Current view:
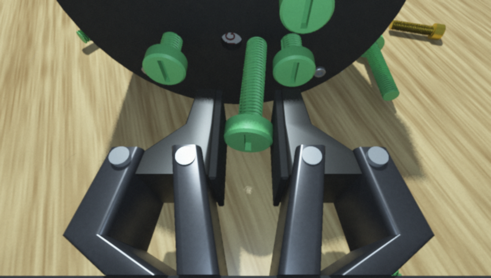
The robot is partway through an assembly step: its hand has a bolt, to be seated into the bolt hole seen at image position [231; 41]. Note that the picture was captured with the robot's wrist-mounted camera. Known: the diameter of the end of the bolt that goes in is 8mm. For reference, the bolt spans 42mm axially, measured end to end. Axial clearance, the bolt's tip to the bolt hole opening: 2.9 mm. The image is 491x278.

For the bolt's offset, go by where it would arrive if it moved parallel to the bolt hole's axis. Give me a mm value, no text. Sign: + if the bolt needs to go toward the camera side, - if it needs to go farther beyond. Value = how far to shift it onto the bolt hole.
-1.8
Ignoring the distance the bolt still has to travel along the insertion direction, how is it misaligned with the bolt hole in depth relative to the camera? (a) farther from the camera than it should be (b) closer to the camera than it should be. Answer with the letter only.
b
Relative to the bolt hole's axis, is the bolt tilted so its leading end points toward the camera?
yes
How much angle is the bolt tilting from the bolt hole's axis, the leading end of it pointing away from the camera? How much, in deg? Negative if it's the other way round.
-3.2
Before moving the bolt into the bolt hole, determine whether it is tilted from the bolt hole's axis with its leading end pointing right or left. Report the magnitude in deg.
right, 3.3°
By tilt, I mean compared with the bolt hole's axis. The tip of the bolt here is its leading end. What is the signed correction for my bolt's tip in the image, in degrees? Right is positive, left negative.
-3.3°
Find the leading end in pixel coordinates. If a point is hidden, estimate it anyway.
(256, 44)
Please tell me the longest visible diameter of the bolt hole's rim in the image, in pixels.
21 px
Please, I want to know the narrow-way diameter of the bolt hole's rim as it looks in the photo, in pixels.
18 px
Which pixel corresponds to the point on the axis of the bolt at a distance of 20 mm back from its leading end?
(253, 85)
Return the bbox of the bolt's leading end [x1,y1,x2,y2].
[246, 36, 266, 52]
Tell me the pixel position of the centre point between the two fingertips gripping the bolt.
(248, 112)
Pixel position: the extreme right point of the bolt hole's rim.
(242, 42)
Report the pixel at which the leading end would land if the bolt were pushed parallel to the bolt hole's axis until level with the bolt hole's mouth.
(256, 39)
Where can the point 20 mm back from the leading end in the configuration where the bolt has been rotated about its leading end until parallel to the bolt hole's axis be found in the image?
(256, 83)
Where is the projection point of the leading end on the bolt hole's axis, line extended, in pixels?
(231, 46)
